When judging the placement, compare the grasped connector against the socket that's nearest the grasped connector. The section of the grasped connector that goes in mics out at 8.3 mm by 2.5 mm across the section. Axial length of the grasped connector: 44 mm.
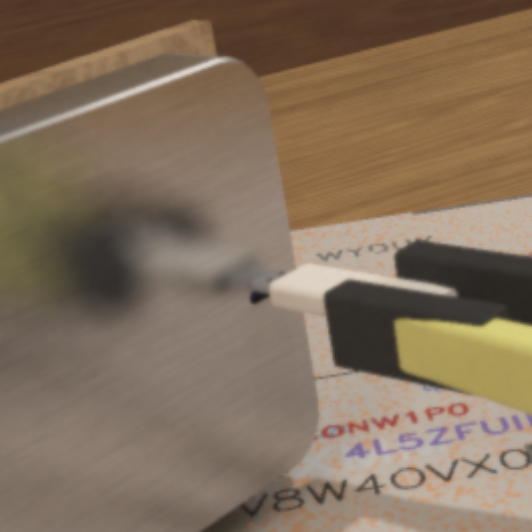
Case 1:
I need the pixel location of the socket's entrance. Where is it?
(264, 292)
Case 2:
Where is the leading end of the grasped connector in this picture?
(264, 280)
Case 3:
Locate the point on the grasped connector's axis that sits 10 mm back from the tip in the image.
(301, 287)
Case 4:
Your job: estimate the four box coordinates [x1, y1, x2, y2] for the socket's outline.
[249, 280, 278, 304]
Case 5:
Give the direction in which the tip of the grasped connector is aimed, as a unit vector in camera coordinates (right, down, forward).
[-0.83, -0.20, 0.53]
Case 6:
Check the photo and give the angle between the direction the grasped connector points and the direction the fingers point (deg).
0°
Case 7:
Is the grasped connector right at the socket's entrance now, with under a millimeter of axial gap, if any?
Yes
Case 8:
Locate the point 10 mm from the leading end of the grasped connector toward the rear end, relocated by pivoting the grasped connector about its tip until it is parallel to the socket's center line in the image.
(301, 287)
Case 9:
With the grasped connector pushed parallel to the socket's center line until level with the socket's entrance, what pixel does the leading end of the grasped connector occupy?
(263, 280)
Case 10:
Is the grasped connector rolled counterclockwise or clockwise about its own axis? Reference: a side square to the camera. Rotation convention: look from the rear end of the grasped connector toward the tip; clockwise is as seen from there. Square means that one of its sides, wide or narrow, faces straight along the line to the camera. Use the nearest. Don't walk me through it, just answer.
Counterclockwise
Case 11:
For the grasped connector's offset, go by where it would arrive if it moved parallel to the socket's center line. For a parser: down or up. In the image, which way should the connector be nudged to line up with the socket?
down
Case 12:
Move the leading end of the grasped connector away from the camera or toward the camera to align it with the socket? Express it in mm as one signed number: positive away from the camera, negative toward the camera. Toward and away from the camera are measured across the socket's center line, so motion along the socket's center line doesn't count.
1
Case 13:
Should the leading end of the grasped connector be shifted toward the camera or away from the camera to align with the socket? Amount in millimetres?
Away, 1 mm
